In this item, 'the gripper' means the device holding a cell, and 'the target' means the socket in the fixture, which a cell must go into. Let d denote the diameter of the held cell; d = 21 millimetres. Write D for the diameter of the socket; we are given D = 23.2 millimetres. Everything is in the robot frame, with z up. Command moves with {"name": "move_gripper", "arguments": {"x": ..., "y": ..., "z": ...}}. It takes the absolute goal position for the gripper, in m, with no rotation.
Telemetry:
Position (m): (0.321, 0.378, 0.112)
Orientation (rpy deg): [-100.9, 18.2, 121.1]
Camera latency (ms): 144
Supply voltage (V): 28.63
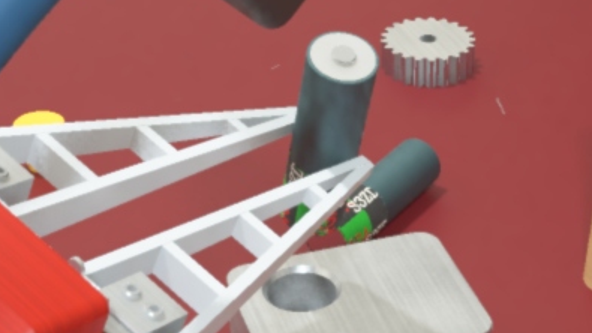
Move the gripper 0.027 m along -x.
{"name": "move_gripper", "arguments": {"x": 0.294, "y": 0.378, "z": 0.112}}
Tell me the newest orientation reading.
[-100.9, 18.2, 121.1]
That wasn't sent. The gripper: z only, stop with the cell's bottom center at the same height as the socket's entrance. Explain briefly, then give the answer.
Now at (0.321, 0.378, 0.112)
Move by (0.000, 0.000, -0.031)
x: 0.321 + 0.000 = 0.321
y: 0.378 + 0.000 = 0.378
z: 0.112 - 0.031 = 0.081
So: {"name": "move_gripper", "arguments": {"x": 0.321, "y": 0.378, "z": 0.081}}
